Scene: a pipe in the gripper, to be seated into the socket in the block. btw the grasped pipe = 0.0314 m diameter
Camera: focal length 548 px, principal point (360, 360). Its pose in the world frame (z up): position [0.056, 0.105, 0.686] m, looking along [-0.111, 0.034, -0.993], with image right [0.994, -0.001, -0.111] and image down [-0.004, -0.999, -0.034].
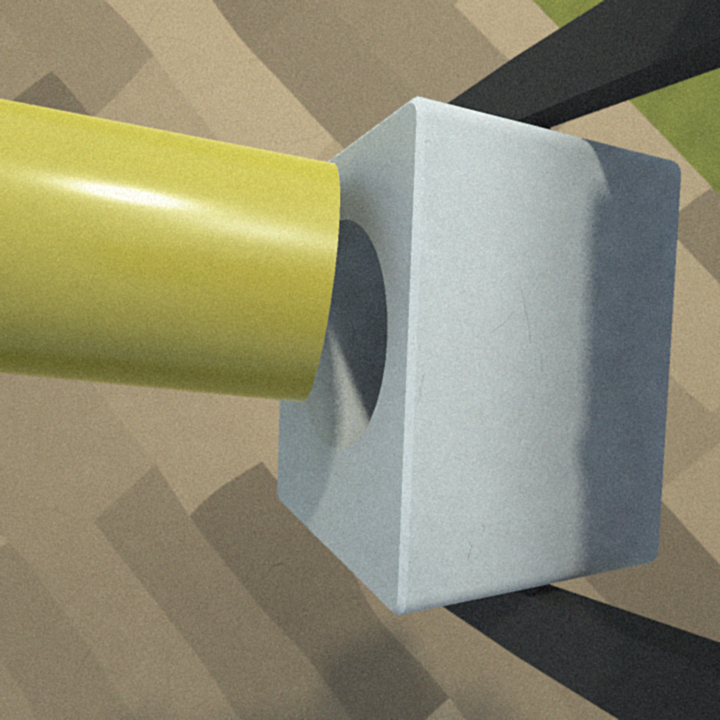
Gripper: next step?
Swing the pipe's back end 4° down in the image and 13° towards the camera, pivoting on its tip. Shift the pipe 7 mm down in the image and 3 mm away from the camera. Then push it straight in.

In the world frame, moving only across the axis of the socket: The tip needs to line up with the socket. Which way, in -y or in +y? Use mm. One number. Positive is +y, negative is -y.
-6

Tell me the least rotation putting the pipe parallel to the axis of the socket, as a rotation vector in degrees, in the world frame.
[3, 12, 5]

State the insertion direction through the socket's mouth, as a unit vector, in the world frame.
[0.85, 0.00, -0.52]
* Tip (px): (315, 285)
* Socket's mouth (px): (334, 335)
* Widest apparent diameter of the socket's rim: 230 px
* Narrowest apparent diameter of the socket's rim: 88 px
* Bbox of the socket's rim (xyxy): [298, 219, 387, 449]
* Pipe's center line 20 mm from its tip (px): (158, 263)
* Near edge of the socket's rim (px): (387, 343)
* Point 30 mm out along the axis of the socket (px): (103, 327)
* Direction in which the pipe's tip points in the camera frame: [0.97, 0.11, 0.22]
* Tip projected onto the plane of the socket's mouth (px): (344, 288)
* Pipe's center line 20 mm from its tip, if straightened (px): (156, 273)
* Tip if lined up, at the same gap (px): (305, 334)
